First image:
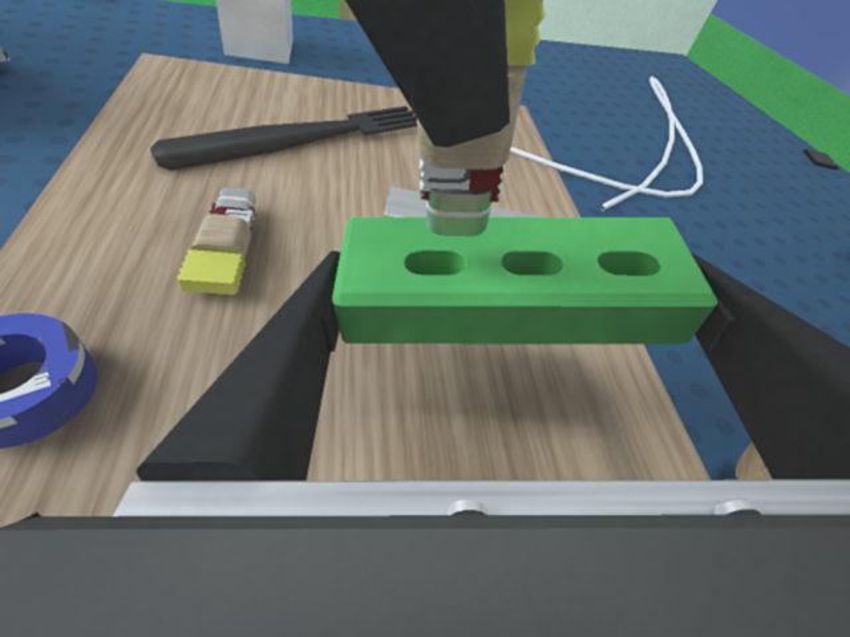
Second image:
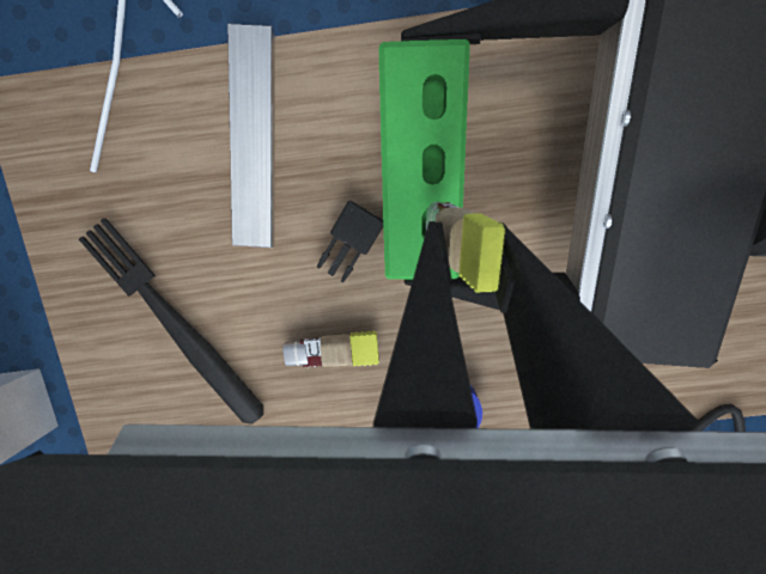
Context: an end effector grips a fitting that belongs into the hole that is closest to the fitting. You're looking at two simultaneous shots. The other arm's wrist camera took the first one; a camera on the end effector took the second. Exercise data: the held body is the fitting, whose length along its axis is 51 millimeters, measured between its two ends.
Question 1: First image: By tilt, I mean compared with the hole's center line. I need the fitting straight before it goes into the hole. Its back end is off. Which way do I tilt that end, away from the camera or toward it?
Away from the camera.
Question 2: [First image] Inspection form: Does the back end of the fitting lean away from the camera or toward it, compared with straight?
The back end leans 10.5° toward the camera.
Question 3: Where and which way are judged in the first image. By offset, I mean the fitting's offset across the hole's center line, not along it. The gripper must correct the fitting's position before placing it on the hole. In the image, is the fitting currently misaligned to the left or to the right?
To the right
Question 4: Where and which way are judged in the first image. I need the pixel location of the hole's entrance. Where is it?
(435, 262)
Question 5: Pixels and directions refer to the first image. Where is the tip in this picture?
(457, 223)
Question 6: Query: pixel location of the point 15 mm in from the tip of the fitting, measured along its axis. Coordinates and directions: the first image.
(461, 169)
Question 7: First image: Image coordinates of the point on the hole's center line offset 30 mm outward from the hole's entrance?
(437, 141)
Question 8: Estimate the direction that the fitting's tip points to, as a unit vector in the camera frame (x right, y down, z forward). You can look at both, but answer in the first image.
[-0.01, 0.49, 0.87]
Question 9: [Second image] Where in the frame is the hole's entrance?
(432, 225)
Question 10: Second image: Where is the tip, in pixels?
(435, 219)
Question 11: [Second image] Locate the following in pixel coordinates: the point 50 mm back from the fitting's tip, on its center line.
(489, 259)
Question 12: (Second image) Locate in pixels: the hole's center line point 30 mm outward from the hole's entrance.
(440, 245)
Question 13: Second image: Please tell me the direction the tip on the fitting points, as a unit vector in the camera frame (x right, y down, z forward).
[-0.17, -0.36, 0.92]
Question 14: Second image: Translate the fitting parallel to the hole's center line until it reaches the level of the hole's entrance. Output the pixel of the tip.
(432, 213)
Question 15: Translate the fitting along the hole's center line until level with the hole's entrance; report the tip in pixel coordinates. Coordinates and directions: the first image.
(454, 262)
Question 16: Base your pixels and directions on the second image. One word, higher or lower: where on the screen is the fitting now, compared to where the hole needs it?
higher
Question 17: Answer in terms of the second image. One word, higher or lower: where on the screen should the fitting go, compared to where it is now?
lower
